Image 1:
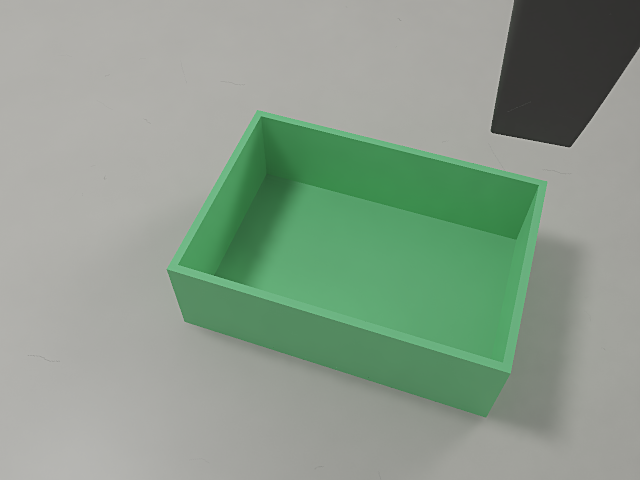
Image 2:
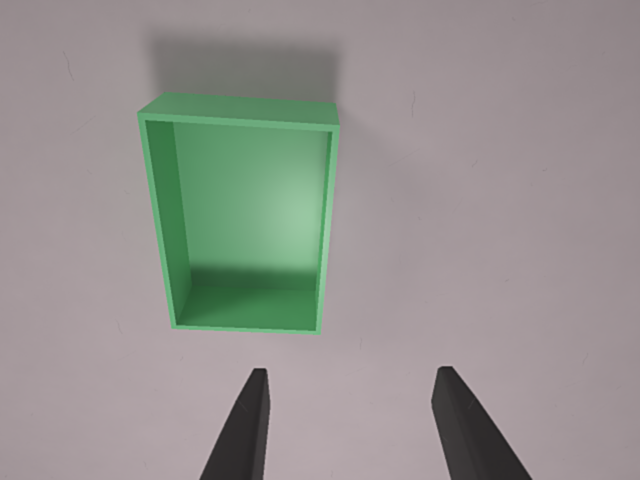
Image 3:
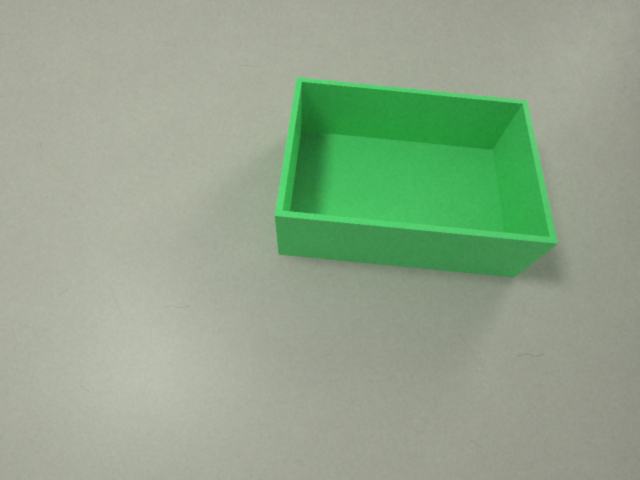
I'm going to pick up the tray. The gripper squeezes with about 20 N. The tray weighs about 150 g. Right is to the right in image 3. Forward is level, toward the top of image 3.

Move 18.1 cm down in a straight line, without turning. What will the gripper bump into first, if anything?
Nothing
